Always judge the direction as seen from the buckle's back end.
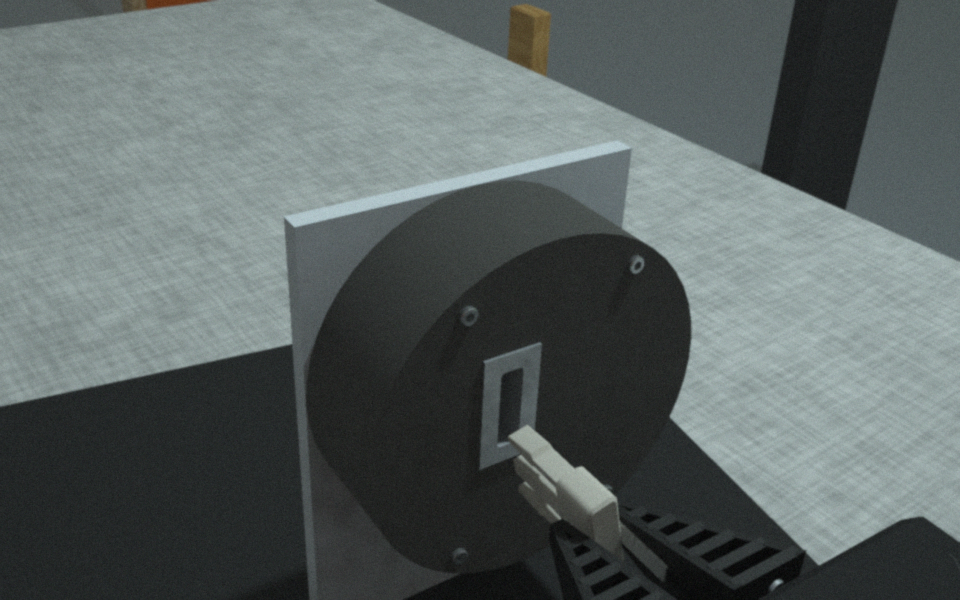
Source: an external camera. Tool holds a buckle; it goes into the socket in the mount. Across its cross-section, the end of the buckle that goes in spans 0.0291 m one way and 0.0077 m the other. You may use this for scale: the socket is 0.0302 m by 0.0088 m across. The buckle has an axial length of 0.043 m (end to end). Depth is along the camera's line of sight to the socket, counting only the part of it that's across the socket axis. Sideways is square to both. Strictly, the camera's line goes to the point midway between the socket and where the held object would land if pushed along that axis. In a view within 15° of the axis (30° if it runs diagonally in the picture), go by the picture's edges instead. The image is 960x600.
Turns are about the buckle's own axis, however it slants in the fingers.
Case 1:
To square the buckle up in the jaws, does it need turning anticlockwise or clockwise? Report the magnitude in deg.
Clockwise, 14°

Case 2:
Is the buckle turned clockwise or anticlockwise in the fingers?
Anticlockwise
